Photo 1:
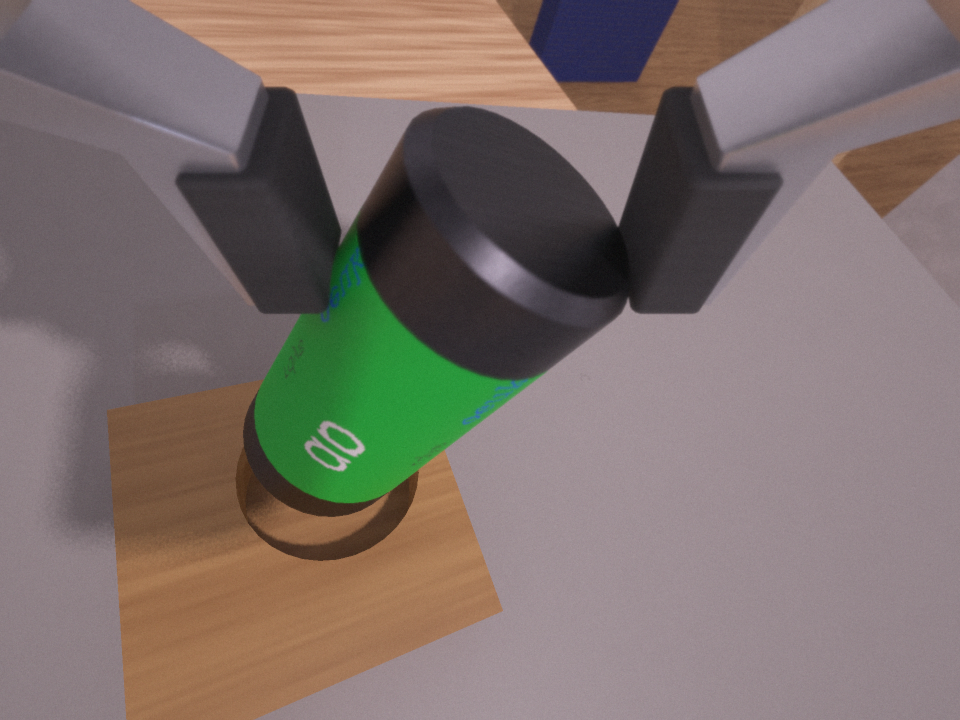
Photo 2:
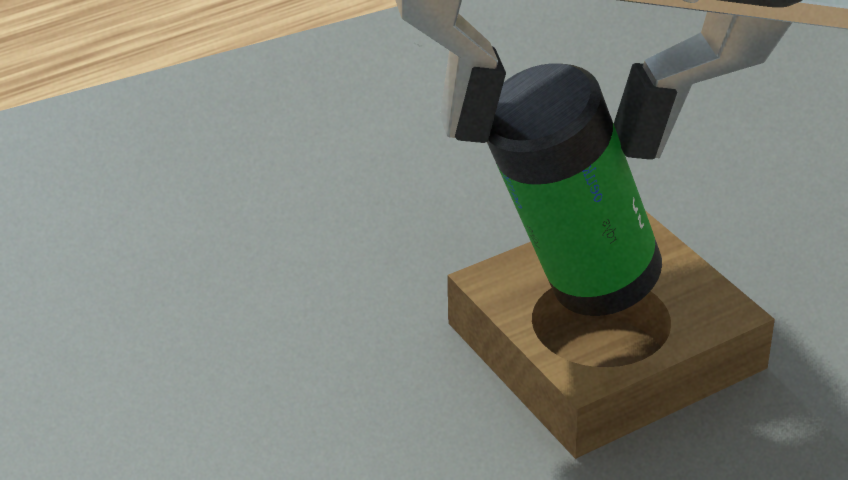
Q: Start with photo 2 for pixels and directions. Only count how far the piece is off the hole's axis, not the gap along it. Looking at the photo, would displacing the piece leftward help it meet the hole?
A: Yes
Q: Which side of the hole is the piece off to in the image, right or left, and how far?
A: Right, 1.3 mm
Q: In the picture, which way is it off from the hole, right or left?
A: right
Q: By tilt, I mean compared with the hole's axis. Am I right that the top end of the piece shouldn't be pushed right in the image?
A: No
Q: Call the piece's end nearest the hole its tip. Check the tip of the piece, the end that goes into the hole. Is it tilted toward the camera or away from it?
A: Away from it
